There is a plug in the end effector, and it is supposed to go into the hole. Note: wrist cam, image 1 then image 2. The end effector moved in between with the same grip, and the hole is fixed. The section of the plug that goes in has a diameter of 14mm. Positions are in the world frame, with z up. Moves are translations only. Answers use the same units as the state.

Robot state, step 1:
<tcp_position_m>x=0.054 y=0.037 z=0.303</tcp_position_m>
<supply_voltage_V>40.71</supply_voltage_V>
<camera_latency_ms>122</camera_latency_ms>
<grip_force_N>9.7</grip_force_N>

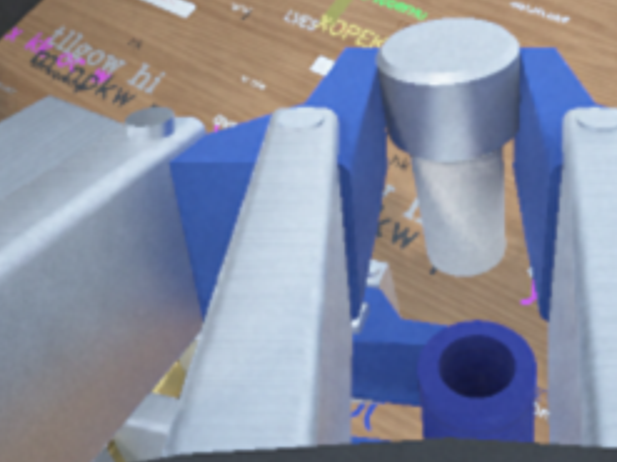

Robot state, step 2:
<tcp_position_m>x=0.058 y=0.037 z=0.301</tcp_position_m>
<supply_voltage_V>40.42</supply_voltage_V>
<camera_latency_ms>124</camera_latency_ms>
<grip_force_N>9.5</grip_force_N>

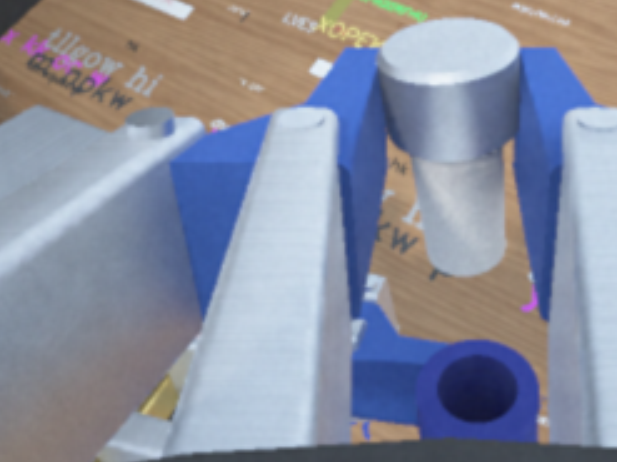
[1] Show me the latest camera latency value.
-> 124 ms
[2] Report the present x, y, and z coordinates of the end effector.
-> x=0.058 y=0.037 z=0.301
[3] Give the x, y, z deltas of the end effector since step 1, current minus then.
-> x=0.004 y=0.000 z=-0.002
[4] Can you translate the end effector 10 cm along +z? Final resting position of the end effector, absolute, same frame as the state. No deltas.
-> x=0.058 y=0.037 z=0.401
